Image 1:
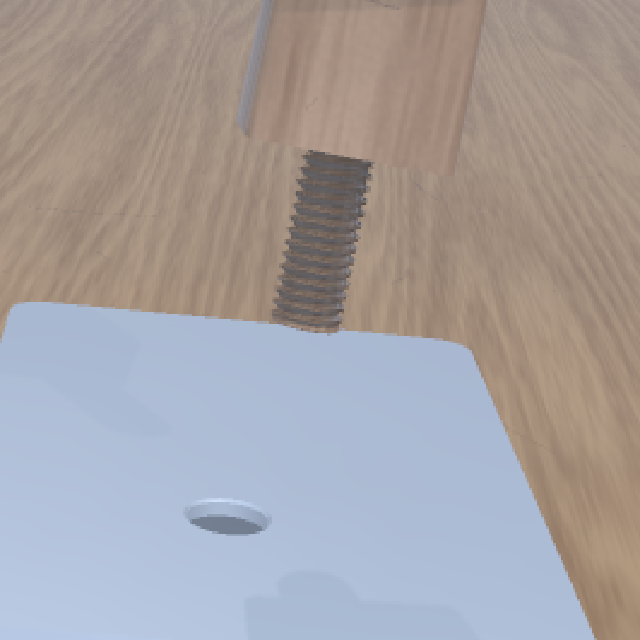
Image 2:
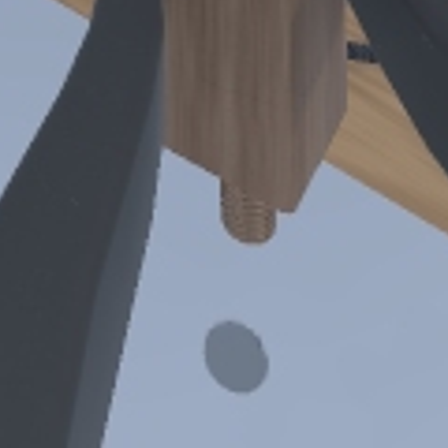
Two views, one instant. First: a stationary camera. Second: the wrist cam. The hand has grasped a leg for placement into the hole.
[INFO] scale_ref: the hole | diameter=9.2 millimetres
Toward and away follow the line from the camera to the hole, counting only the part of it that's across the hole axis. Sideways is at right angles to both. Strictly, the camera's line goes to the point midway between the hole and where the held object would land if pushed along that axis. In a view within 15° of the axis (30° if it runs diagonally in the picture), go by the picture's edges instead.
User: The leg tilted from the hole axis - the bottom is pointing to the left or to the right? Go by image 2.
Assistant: Right
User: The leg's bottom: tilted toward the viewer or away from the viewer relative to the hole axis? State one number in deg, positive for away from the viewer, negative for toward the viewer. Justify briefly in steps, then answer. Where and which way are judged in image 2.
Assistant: If it were straight, the leg would be seen about 32° from end-on
It's seen about 39° from end-on
Its upper end leans 39 - 32 = 7° away from the viewer, so its bottom points toward the viewer
Final answer: -7
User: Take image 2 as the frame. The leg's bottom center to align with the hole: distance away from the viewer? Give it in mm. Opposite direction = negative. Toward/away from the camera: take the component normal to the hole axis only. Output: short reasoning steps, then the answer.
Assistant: Image 2: bottom at (248, 221), hole at (235, 354)
Image 1: bottom at (305, 324), hole at (227, 516)
Let g be the gap along the axis, d the offset away from image 2's camera, and s the offset to the right in image 2
s ≈ -0.4 mm
In image 2 it looks 15.8 mm out along the axis: 0.46 g + 0.89 d = 15.8
In image 1 it looks 21.3 mm out along the axis: 0.92 g + 0.15 d - 0.37 s = 21.3
Solving: g = 21.9 mm, d = 6.4 mm
Final answer: -6.4
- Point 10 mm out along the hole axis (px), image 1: (237, 432)
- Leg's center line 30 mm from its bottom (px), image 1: (363, 39)
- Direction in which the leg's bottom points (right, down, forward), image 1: [-0.19, 0.94, 0.30]
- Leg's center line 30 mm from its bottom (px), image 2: (248, 57)
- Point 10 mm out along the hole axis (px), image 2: (240, 316)
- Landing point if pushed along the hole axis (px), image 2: (238, 308)
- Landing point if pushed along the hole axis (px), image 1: (281, 512)
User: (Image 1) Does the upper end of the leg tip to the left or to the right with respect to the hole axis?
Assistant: Right
